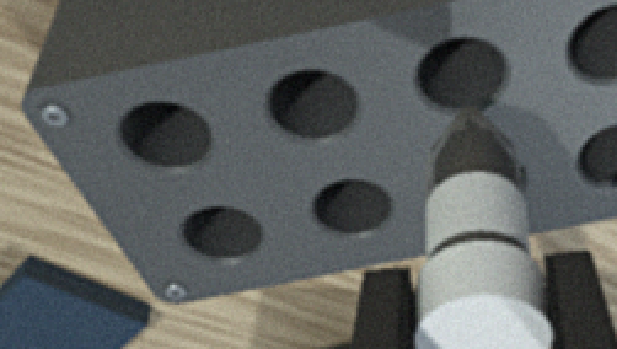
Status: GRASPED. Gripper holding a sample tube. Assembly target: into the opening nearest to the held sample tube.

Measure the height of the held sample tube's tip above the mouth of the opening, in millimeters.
10.6 mm
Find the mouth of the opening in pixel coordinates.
[462, 77]
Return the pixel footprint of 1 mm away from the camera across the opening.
4.4
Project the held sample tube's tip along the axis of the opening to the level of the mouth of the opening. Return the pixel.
[463, 77]
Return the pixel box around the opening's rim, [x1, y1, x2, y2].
[418, 40, 506, 111]
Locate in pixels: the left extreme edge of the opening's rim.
[419, 85]
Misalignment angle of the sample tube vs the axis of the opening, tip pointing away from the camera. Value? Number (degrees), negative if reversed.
3.8
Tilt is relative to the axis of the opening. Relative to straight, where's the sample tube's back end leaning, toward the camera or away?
It's leaning toward the camera.
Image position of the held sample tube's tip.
[469, 114]
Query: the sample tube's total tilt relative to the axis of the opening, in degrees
5.7°
